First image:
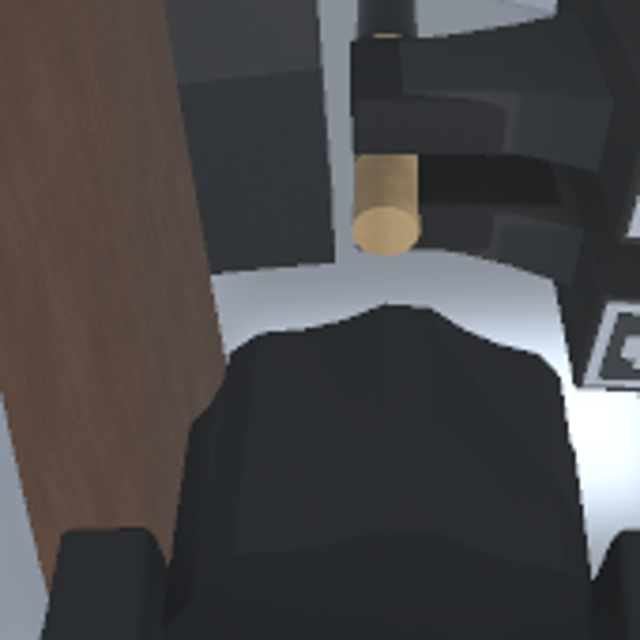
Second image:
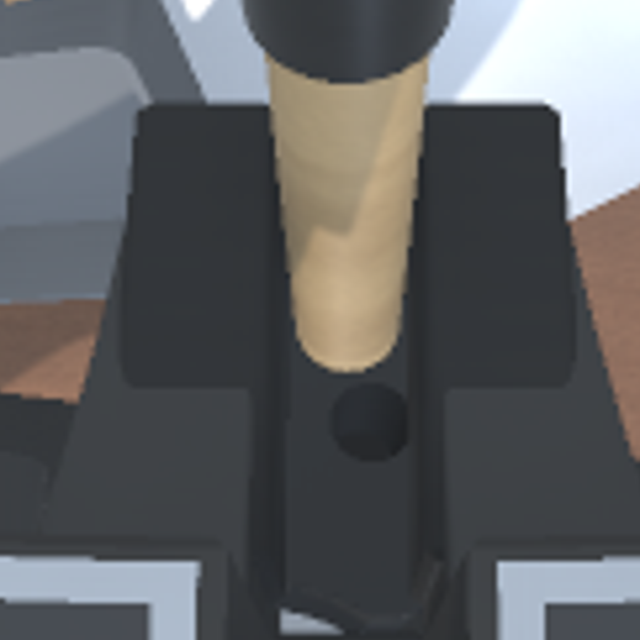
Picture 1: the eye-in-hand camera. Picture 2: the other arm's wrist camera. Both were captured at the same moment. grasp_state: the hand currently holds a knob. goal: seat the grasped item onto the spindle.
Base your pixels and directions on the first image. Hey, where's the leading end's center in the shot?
(384, 441)
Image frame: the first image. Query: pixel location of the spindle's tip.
(385, 231)
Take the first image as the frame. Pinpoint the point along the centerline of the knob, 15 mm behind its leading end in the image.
(383, 587)
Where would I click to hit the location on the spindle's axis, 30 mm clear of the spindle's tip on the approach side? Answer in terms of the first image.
(384, 465)
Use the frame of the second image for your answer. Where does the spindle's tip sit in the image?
(347, 322)
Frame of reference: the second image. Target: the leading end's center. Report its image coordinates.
(371, 422)
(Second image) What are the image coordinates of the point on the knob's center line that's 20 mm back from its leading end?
(356, 472)
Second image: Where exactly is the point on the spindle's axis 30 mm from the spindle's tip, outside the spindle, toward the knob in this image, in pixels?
(347, 433)
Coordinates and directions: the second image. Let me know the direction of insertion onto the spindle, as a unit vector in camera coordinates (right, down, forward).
[0.00, -0.35, -0.94]
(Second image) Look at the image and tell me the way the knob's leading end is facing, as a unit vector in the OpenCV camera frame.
[0.06, -0.35, -0.93]
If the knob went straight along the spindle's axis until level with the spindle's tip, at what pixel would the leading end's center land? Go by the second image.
(378, 321)
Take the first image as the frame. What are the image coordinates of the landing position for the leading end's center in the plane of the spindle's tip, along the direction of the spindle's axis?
(385, 246)
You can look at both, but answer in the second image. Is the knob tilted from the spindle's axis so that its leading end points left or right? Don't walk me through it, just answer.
right
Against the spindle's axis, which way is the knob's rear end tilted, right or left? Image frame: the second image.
left
